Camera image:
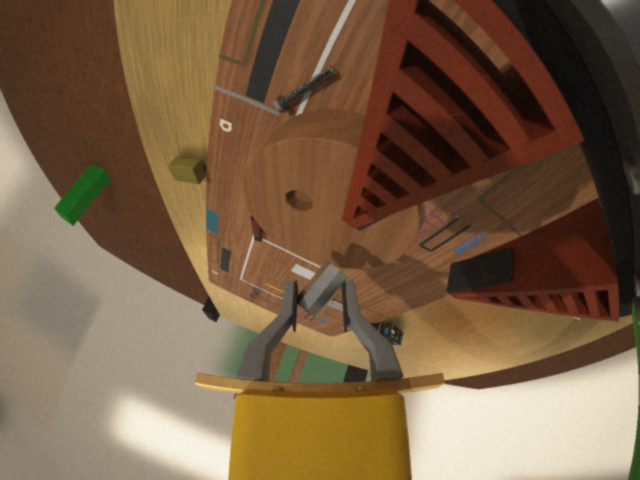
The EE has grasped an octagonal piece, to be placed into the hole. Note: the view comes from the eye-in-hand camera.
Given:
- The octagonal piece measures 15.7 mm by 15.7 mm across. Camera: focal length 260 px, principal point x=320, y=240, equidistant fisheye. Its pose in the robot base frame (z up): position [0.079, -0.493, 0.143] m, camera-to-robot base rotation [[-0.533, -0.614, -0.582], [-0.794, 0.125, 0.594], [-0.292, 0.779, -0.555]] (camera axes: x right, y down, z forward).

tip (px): x=337, y=269
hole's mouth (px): x=298, y=202
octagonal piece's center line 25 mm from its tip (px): x=310, y=303
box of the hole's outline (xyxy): [285, 191, 312, 212]
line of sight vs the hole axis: 50°
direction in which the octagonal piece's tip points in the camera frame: [0.62, -0.78, 0.11]
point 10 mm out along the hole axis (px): x=293, y=213
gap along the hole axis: 3.48 cm
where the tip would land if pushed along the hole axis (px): x=351, y=224
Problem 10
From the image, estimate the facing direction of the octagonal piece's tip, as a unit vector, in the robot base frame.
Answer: [0.08, -0.53, -0.84]
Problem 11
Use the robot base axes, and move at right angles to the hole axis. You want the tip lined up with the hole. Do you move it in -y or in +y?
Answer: +y
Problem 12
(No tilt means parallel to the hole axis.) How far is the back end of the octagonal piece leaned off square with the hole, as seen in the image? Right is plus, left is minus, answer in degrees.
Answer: -17°
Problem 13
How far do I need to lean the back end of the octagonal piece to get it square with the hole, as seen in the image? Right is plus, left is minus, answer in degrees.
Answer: 17°
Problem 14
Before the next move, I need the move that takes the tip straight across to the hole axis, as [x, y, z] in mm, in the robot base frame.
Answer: [27.8, 23.9, 0.0]
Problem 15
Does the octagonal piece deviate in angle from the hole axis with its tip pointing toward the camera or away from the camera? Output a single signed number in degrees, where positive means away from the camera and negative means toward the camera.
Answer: -28
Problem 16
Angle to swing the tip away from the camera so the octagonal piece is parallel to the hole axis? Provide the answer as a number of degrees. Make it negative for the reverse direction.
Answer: 28
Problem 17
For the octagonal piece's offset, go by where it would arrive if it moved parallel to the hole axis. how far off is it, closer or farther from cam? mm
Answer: farther, 1.5 mm
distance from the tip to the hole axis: 3.66 cm
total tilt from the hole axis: 32°
